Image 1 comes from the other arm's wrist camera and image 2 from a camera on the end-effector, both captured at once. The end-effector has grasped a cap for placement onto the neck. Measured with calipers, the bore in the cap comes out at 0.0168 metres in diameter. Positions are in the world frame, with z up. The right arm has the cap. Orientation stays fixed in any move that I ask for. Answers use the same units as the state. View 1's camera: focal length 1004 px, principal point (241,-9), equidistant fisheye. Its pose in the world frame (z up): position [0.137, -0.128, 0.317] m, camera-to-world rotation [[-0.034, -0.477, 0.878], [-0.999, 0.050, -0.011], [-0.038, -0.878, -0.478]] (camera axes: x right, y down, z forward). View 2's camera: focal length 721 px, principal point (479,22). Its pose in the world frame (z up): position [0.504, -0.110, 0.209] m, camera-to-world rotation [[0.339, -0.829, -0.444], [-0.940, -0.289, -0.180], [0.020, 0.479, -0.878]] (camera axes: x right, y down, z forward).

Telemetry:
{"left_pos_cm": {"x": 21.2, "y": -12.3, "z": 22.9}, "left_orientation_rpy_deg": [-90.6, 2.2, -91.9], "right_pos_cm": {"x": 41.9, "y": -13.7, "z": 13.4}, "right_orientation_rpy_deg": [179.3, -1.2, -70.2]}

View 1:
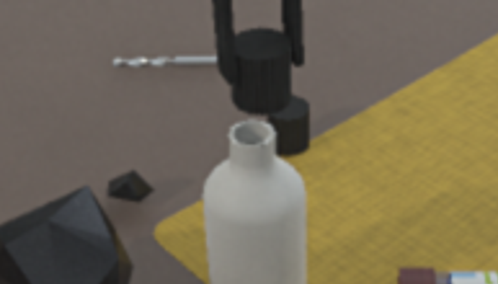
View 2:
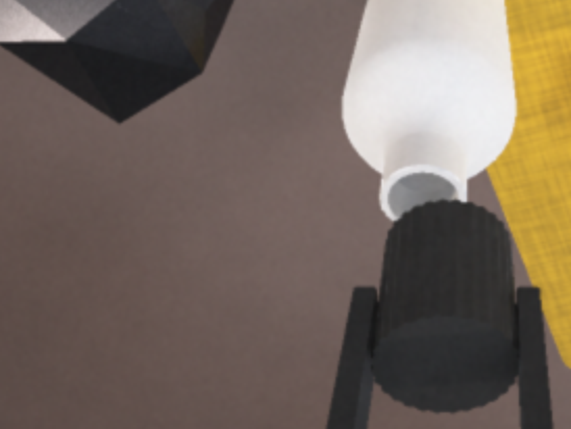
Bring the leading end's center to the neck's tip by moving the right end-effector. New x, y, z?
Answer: {"x": 41.6, "y": -13.3, "z": 12.1}

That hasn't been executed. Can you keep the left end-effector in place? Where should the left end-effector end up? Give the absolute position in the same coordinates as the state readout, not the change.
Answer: {"x": 21.2, "y": -12.3, "z": 22.9}

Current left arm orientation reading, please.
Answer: [-90.6, 2.2, -91.9]
